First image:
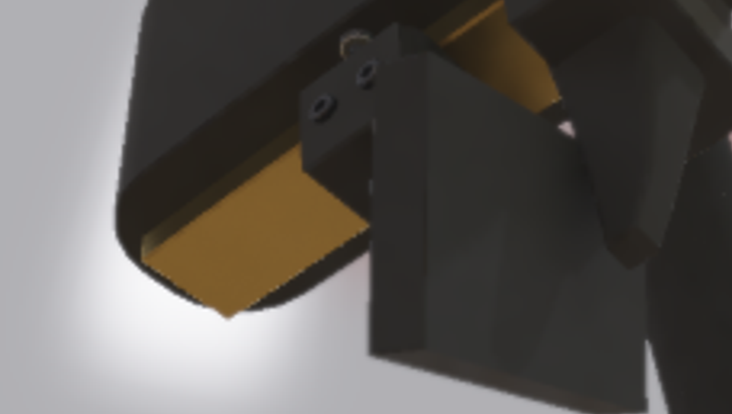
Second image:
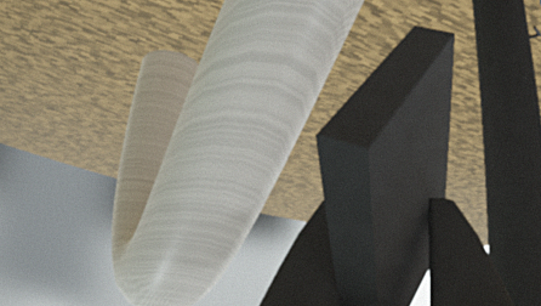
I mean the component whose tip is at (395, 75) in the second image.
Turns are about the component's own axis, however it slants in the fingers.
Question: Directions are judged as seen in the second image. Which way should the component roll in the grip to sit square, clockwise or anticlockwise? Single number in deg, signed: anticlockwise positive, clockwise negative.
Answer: 23
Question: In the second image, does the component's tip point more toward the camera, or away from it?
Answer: toward
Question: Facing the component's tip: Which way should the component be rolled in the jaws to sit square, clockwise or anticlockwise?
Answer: anticlockwise
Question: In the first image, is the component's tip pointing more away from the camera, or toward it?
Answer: toward
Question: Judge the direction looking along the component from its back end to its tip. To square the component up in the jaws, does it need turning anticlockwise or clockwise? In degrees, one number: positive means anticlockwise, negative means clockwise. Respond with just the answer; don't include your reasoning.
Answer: -23
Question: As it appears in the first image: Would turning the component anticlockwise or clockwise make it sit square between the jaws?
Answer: anticlockwise
